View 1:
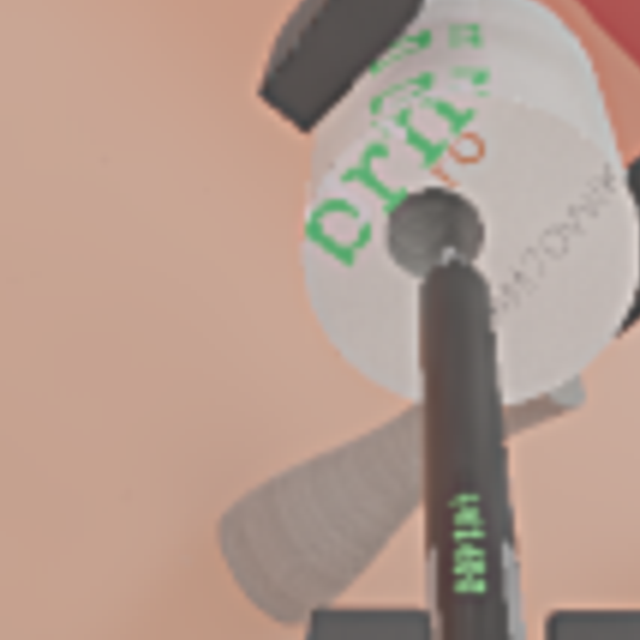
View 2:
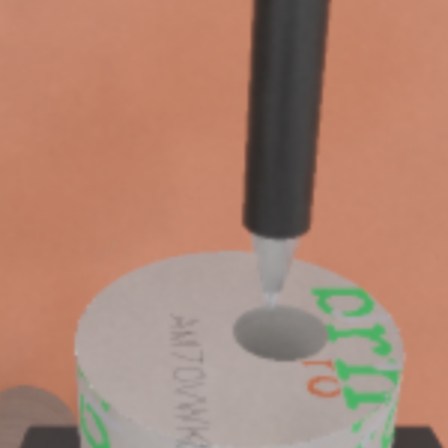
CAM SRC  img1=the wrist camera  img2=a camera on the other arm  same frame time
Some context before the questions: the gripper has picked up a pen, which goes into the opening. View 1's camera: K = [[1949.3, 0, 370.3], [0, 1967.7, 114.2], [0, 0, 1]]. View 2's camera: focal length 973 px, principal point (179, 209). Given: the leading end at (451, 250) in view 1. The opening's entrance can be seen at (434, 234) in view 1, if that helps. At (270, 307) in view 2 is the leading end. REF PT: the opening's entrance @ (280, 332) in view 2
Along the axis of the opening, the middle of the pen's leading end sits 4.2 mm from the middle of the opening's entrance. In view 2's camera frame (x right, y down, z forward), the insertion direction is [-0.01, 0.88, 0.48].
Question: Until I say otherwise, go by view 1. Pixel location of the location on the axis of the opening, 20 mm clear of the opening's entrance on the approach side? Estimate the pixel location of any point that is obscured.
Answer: (438, 311)

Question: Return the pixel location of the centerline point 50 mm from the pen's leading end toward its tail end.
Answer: (466, 480)

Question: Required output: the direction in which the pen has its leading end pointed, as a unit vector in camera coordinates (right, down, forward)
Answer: [0.01, -0.34, 0.94]

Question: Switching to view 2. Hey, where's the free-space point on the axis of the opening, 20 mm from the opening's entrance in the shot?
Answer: (290, 183)

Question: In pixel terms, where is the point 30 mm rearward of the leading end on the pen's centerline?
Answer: (287, 64)

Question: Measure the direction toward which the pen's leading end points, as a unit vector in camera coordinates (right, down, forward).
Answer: [-0.01, 0.88, 0.48]

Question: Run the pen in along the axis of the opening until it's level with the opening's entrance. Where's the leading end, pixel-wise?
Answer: (268, 337)

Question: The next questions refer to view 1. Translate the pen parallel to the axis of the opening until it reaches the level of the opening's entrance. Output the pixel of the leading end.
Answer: (450, 235)

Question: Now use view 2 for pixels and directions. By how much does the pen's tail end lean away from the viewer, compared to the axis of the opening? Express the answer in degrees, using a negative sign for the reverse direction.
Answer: 0

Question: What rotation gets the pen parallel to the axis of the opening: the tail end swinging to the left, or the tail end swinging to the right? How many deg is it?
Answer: 0°
